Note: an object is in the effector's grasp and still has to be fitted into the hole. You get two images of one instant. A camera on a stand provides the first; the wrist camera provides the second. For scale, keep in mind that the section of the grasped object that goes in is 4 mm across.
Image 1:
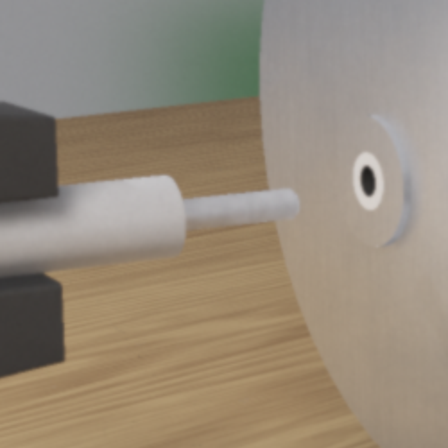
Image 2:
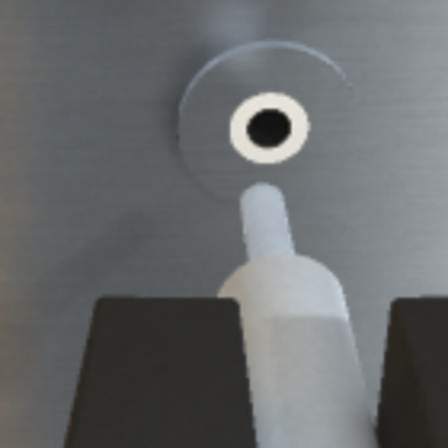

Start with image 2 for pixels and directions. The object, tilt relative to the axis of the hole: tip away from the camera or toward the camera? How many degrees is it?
away, 1°
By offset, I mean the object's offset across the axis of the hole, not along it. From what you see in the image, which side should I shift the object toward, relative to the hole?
The right
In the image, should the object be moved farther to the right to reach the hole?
Yes
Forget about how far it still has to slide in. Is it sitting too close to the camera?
No
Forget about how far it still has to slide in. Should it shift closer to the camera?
Yes
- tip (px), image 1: (294, 203)
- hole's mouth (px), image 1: (368, 181)
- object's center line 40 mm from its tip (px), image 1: (6, 234)
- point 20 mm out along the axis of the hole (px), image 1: (234, 193)
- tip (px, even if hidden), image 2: (261, 199)
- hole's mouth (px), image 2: (269, 128)
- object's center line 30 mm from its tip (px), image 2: (294, 395)
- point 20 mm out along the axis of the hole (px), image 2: (293, 236)
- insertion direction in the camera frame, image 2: [-0.04, -0.37, 0.93]
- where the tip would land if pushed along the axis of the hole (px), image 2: (249, 138)
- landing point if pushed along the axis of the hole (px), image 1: (372, 196)
